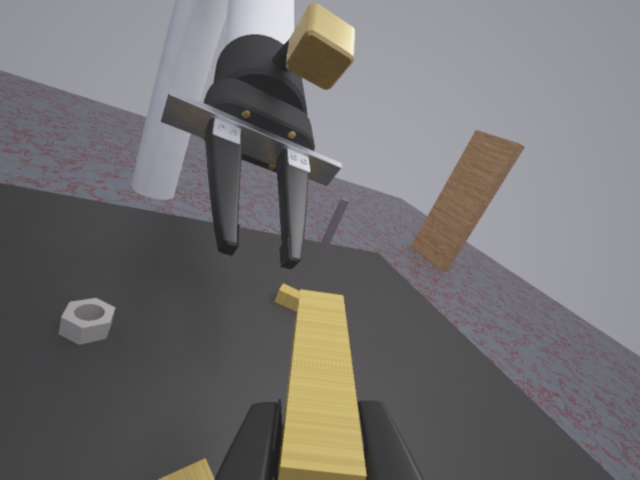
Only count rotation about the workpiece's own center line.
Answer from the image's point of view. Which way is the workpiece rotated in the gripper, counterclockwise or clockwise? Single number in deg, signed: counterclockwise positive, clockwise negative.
-9
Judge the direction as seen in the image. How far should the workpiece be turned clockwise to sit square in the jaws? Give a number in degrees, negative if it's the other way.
-9
